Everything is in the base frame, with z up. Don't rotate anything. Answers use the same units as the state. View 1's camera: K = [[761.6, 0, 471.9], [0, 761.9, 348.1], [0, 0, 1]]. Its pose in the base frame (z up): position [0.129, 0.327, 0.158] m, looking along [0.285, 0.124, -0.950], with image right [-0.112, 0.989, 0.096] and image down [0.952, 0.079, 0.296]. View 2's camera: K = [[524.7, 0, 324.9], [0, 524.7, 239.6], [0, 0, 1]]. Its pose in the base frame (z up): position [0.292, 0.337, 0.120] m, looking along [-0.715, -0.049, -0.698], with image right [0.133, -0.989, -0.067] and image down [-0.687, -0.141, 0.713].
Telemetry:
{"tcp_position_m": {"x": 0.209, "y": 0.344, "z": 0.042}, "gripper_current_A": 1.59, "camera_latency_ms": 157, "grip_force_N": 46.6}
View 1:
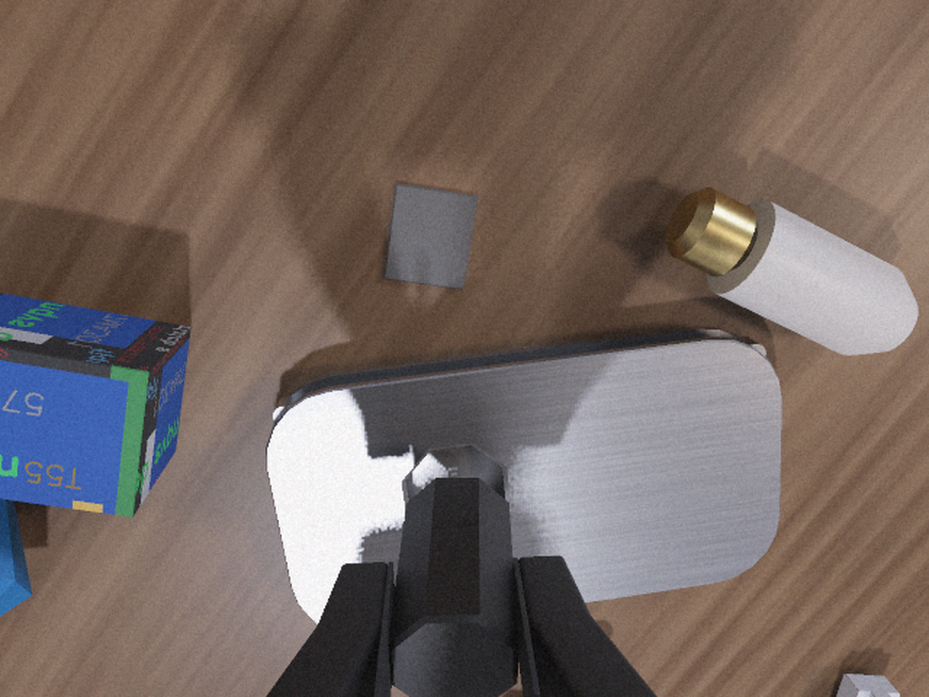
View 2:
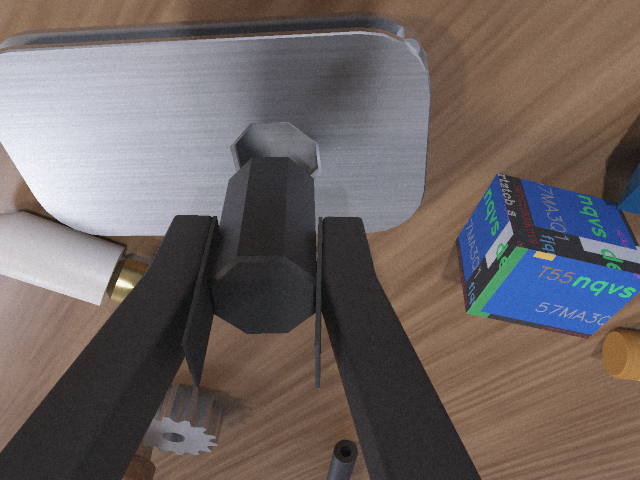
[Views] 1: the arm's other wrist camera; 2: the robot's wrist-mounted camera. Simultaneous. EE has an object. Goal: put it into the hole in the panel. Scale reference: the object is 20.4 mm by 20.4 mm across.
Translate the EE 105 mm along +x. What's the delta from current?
{"x": 0.105, "y": 0.000, "z": 0.000}
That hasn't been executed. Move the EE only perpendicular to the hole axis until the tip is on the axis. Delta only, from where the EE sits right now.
{"x": 0.001, "y": 0.001, "z": 0.000}
